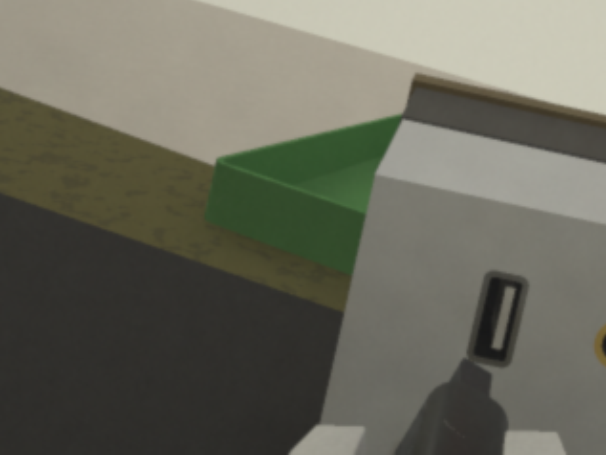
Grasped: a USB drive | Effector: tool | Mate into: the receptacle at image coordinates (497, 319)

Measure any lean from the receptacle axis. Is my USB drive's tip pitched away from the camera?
Yes.

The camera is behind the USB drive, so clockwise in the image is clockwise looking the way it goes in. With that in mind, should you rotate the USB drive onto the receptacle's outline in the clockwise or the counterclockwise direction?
Rotate it in the counterclockwise direction.

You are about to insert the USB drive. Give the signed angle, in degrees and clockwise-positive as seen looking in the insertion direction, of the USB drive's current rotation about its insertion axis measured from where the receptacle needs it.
+17.9°

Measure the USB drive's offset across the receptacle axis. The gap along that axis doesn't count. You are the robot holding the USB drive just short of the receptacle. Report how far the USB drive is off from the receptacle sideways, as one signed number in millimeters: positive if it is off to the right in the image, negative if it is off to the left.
-6 mm

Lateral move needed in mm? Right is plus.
6 mm

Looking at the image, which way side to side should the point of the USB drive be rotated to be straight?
Left

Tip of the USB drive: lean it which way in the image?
Left

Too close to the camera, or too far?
Too far.

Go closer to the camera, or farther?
Closer.

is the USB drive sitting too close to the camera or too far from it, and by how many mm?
too far from the camera, 4 mm
